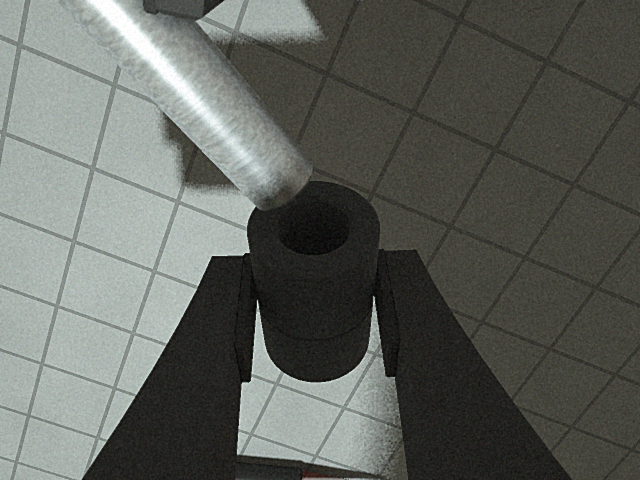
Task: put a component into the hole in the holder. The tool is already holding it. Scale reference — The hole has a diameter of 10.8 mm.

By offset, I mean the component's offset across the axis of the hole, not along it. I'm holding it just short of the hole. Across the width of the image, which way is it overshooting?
To the left.
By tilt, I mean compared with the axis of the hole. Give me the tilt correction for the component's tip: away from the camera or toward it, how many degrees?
Away from the camera, 10°
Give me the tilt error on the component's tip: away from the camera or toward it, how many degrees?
Toward the camera, 10°
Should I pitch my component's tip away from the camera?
Yes.
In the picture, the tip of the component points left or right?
right
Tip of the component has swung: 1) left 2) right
2
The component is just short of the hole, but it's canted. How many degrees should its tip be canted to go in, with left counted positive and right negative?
+34°
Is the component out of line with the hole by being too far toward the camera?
No
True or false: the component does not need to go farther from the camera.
True
